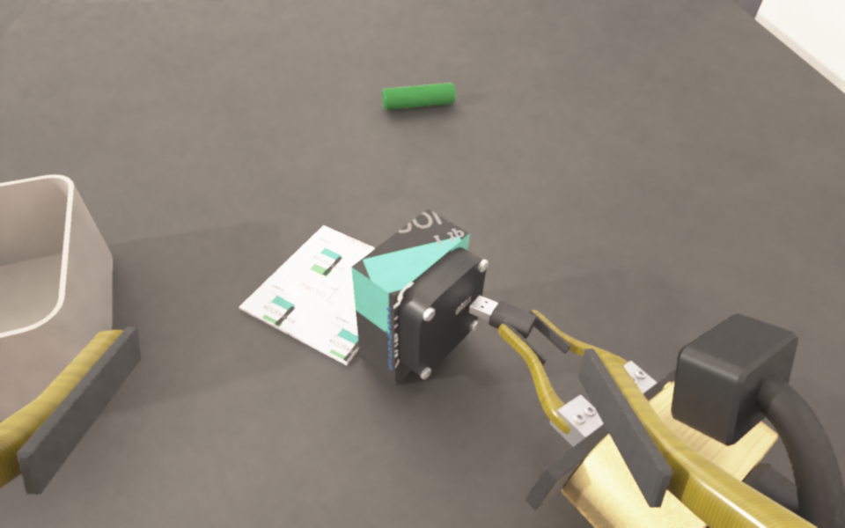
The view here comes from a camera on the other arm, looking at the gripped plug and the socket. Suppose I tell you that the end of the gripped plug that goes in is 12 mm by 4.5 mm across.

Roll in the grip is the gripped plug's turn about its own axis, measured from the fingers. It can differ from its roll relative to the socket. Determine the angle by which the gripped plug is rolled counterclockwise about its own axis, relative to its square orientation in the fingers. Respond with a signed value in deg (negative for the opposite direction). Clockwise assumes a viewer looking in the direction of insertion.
2

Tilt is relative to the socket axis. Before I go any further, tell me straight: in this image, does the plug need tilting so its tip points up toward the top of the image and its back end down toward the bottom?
Yes

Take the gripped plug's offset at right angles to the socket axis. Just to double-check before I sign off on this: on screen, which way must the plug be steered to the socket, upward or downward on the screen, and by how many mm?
Downward, 3.7 mm

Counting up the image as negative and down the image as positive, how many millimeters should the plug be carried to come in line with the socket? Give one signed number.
+3.7 mm

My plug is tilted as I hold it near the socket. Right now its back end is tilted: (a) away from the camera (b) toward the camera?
a

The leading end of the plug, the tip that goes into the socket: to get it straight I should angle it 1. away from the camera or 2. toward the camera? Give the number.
1

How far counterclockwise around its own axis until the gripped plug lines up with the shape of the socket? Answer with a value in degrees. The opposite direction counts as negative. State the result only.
15
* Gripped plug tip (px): (473, 303)
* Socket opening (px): (463, 305)
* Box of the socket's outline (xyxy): [455, 295, 471, 315]
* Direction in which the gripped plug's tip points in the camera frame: [-0.87, -0.35, 0.34]
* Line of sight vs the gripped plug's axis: 77°
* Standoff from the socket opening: 3.5 mm
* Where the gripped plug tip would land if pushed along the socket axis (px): (468, 300)
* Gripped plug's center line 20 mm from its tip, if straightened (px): (504, 324)
